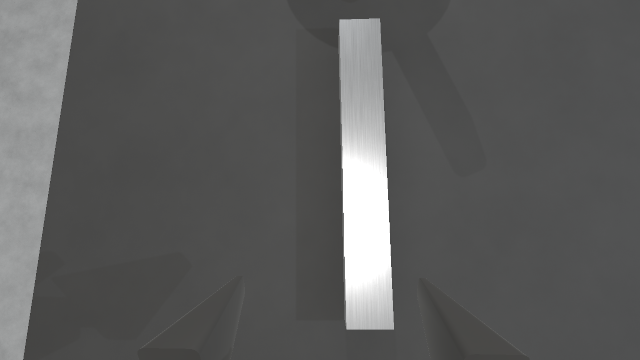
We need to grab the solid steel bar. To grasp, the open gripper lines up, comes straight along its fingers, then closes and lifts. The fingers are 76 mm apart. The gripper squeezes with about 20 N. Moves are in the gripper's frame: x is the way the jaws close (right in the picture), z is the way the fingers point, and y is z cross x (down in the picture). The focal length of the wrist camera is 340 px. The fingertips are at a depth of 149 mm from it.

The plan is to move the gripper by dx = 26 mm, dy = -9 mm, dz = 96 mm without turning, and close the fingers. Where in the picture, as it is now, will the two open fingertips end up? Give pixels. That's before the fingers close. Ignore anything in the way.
[313, 175] and [425, 175]

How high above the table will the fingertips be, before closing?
34 mm

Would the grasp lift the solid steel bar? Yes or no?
No
